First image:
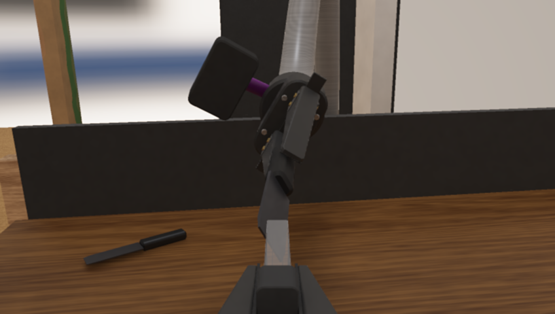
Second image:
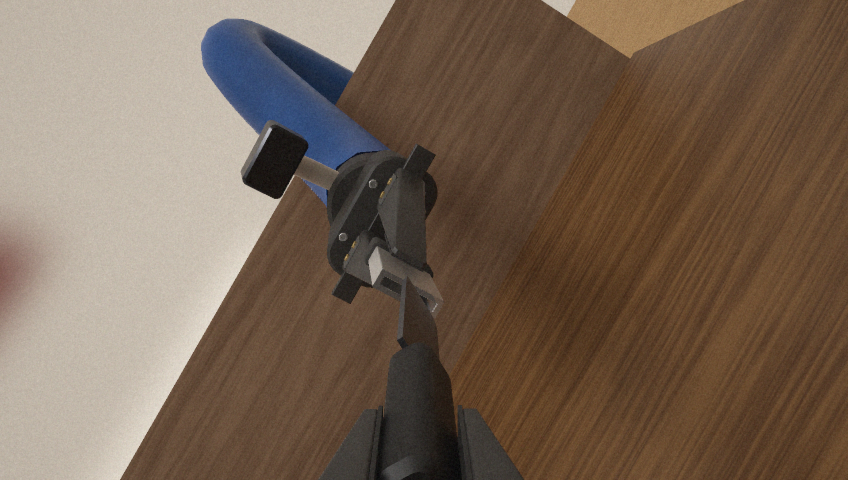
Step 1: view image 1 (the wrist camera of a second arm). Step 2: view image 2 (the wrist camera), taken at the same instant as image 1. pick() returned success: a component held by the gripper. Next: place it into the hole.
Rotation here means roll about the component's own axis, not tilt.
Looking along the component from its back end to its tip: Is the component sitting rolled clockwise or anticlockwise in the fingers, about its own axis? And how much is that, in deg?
30° anticlockwise
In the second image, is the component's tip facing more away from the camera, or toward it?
Away
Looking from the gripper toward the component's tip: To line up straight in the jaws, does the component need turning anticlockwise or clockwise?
Clockwise
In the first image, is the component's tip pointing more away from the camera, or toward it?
Toward
